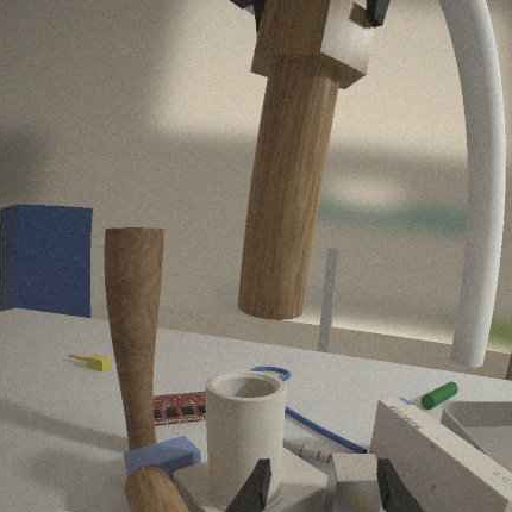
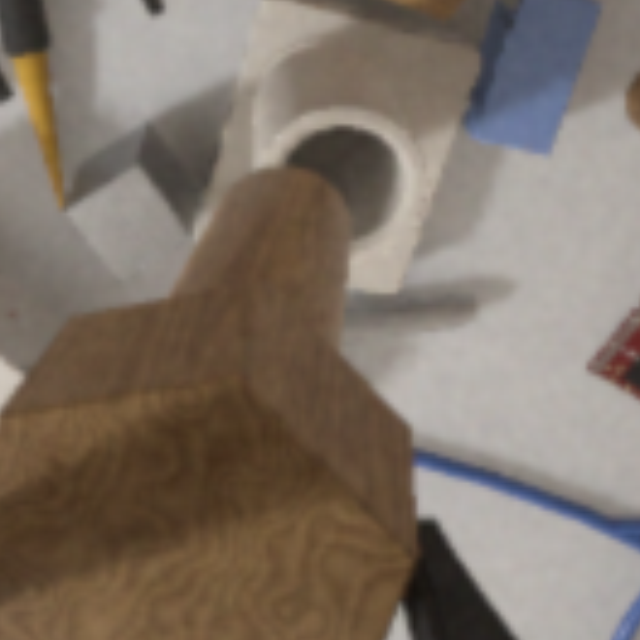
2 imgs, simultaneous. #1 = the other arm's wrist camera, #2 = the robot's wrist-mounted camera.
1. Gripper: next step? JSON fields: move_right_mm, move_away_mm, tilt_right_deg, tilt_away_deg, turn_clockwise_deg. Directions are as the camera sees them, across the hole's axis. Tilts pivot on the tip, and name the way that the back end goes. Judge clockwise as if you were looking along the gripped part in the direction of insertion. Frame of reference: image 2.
{"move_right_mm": 13.5, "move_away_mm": 6.9, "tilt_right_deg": 6, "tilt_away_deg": 7, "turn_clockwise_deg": 0}
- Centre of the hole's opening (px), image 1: [245, 383]
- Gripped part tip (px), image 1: [270, 308]
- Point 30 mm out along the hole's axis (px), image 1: [248, 319]
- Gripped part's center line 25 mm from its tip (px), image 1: [277, 247]
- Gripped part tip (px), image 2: [282, 232]
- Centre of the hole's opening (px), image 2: [342, 187]
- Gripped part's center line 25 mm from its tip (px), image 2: [270, 272]
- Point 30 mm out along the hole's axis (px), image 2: [355, 238]
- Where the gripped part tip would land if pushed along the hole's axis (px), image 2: [276, 169]
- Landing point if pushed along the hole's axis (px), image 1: [265, 395]
